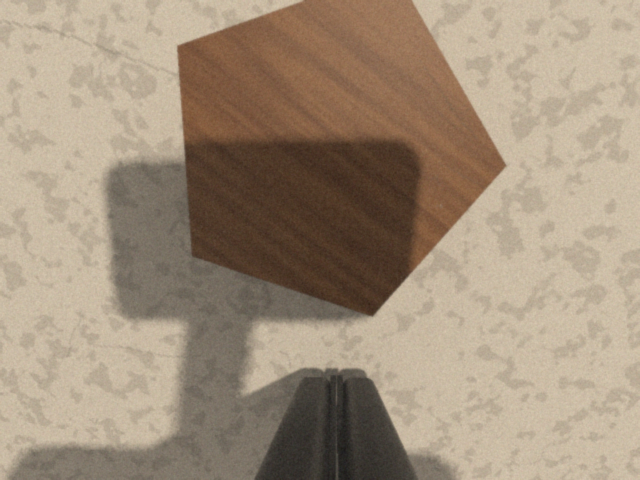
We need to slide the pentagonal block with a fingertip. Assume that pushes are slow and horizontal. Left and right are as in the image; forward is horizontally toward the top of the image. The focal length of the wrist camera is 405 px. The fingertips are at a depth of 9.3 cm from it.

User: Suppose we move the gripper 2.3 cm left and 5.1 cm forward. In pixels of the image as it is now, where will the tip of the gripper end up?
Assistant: (219, 171)

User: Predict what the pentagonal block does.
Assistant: It slides, and turns clockwise by about 30° (seen from above).

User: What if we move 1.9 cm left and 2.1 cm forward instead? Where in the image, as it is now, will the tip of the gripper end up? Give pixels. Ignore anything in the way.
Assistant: (250, 310)
